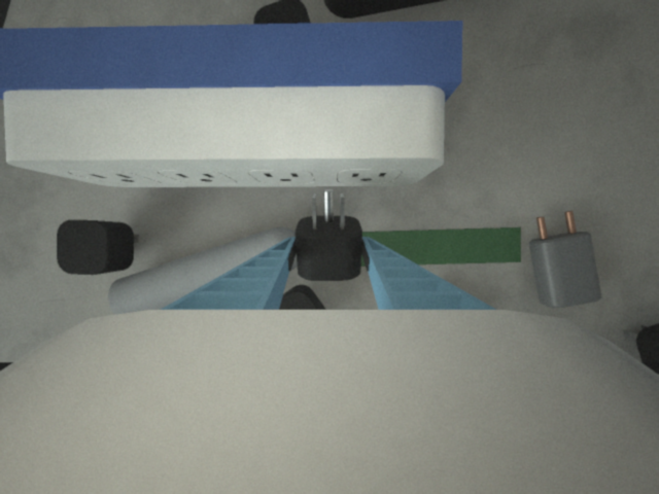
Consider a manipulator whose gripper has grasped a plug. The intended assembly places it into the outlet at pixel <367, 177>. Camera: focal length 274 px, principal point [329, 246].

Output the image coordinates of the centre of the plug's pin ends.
[328, 192]
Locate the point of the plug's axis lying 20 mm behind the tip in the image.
[328, 232]
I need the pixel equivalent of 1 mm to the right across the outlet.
2.0
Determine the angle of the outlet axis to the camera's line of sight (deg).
78
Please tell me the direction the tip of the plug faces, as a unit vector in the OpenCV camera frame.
[-0.01, -0.92, -0.39]
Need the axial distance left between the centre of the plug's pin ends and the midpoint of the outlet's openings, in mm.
9
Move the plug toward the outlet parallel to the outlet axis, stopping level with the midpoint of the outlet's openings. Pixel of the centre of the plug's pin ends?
[328, 172]
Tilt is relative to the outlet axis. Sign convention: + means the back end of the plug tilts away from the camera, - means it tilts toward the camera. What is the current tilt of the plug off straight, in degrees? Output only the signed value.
+21
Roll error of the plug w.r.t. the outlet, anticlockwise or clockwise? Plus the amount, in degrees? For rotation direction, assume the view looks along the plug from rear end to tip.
1° clockwise
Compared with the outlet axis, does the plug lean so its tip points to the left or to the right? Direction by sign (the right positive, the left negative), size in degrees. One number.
1
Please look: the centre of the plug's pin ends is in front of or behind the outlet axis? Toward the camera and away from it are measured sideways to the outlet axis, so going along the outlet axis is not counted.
In front
